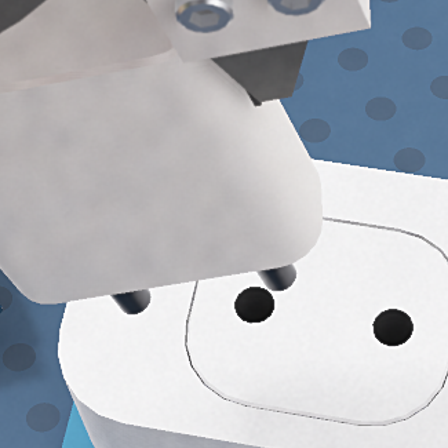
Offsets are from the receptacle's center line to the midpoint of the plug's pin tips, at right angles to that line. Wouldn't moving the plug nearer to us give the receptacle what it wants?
No

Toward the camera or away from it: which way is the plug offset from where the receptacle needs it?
Toward

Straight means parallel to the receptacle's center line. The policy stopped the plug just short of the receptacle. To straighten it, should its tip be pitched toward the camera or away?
Its tip should be pitched away from the camera.

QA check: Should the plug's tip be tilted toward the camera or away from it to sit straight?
The tip should be tilted 5° away from the camera.

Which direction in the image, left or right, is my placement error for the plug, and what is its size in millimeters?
Left, 14.1 mm

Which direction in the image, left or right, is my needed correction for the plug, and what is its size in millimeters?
Right, 14.1 mm

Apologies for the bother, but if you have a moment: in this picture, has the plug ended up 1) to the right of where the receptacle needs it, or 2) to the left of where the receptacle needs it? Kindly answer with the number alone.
2

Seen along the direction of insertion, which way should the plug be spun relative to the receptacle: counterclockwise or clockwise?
It should be spun clockwise.

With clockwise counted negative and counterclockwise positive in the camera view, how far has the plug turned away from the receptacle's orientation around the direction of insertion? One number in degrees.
+14°

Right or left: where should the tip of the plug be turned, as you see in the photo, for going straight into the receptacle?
left

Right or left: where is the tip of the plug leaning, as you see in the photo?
right
